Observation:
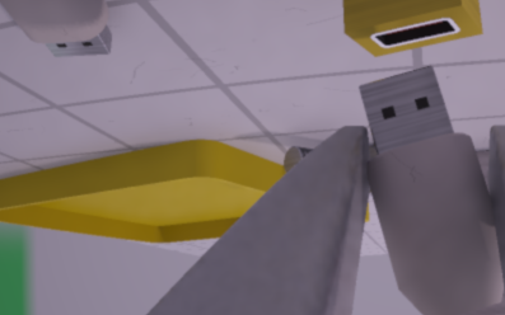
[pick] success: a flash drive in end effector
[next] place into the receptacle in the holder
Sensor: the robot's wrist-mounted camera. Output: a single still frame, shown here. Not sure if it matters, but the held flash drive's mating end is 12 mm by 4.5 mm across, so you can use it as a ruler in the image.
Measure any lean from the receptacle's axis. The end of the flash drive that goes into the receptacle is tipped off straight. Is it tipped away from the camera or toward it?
away
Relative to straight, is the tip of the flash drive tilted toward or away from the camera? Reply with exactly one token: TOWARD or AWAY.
AWAY
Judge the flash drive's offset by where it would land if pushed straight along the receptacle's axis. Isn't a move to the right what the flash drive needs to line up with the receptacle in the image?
Yes
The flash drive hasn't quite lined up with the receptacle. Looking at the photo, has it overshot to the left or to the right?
It has overshot to the left.
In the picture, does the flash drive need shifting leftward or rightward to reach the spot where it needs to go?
It needs shifting rightward.
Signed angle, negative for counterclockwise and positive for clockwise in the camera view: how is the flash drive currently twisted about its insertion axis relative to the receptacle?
20°
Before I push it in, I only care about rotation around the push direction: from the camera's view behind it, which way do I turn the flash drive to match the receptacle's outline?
Counterclockwise
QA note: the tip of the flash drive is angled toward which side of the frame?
Left
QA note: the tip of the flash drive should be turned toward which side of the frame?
Right
